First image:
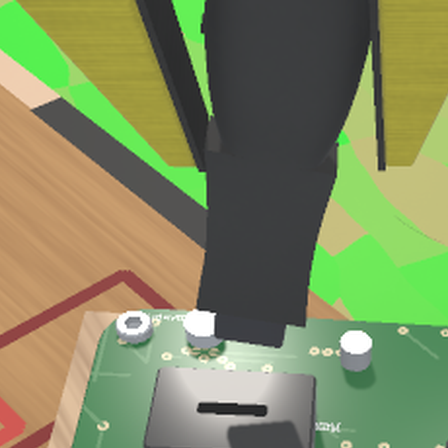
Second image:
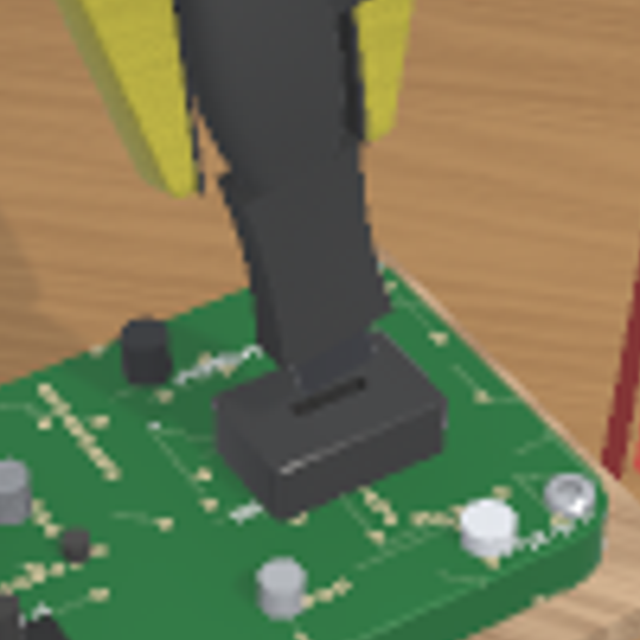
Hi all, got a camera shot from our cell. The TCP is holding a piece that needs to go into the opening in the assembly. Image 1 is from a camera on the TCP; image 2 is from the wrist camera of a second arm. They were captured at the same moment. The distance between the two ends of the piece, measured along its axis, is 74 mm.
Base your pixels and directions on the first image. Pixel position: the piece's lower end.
(248, 339)
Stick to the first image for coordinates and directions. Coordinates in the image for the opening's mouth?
(232, 409)
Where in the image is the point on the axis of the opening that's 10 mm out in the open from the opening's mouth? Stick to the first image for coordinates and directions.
(226, 361)
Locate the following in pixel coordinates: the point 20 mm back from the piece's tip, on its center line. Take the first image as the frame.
(262, 227)
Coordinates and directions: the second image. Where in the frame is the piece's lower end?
(336, 373)
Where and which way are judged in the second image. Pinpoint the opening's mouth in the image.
(329, 396)
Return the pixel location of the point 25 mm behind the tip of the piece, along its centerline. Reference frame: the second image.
(298, 207)
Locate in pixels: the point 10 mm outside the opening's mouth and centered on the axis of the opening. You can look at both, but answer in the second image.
(328, 330)
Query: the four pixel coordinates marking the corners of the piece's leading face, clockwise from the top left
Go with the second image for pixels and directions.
(298, 388), (366, 349), (374, 357), (306, 397)
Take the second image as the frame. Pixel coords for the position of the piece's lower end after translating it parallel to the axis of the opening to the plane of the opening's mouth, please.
(337, 431)
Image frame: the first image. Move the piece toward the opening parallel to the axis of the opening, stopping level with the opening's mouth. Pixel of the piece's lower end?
(252, 381)
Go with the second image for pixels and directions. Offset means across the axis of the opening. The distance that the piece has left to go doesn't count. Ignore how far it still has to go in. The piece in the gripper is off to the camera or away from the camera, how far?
To the camera, 5.9 mm.
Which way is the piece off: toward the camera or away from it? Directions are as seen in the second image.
Toward the camera, 5.9 mm.
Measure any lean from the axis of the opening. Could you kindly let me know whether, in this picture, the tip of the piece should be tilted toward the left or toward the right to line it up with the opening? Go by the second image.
The tip should be tilted toward the left.
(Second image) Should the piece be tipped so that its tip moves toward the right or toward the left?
Its tip should move toward the left.
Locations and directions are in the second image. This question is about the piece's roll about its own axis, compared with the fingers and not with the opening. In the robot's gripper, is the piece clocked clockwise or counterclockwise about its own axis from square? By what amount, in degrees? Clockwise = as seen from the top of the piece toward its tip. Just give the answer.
0 degrees
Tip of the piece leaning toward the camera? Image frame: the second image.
No
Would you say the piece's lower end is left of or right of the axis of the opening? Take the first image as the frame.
right
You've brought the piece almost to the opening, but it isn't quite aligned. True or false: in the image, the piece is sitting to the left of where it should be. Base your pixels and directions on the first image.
False
